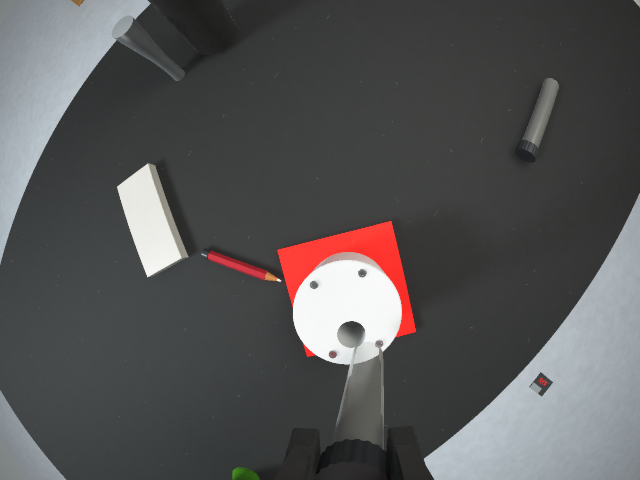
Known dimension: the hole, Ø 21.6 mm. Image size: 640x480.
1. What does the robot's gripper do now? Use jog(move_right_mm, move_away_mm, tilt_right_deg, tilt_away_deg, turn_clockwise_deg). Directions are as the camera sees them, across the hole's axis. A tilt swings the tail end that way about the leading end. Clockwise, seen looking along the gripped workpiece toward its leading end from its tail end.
jog(-10.5, -6.6, 5, 0, 0)
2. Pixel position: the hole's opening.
[351, 334]
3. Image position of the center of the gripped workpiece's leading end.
[367, 355]
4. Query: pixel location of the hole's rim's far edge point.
[352, 347]
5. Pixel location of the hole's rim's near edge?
[350, 321]
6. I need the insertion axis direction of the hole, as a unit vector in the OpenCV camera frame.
[0.07, -0.04, 1.00]
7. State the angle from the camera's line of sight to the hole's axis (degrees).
20 deg
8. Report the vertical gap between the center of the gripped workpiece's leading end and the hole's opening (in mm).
25.4 mm
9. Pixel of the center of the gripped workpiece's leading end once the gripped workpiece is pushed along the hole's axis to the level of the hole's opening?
[365, 341]
